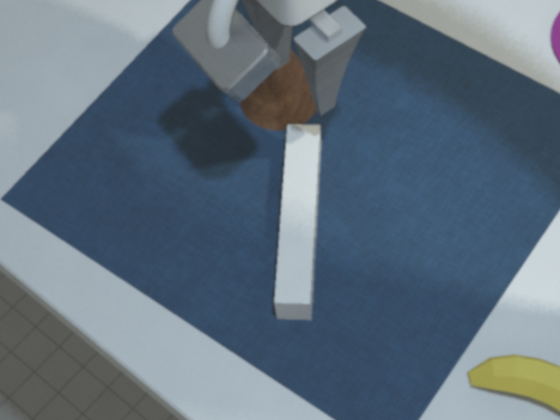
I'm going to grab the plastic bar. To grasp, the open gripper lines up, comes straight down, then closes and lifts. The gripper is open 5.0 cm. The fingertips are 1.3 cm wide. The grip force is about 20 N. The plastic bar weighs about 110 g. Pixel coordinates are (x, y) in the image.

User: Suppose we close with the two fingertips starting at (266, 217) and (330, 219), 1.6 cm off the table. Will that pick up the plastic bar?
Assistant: Yes
